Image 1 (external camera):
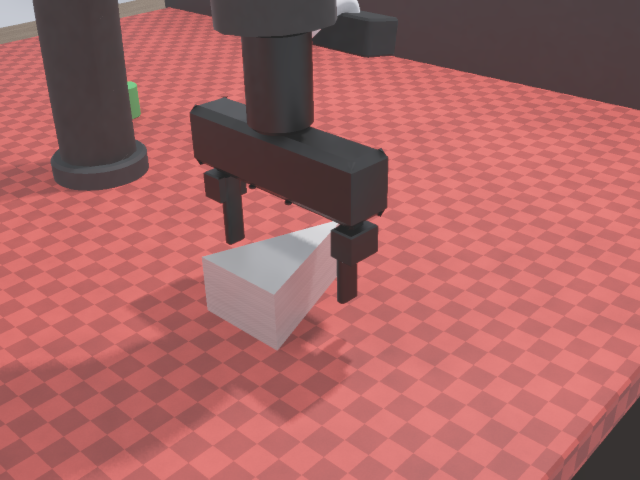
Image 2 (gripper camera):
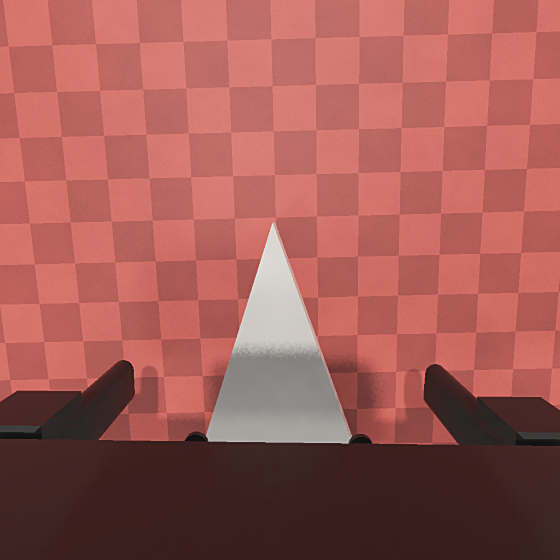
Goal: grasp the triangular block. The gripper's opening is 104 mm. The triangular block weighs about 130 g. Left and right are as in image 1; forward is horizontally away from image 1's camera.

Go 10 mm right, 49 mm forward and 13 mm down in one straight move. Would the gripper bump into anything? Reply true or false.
false
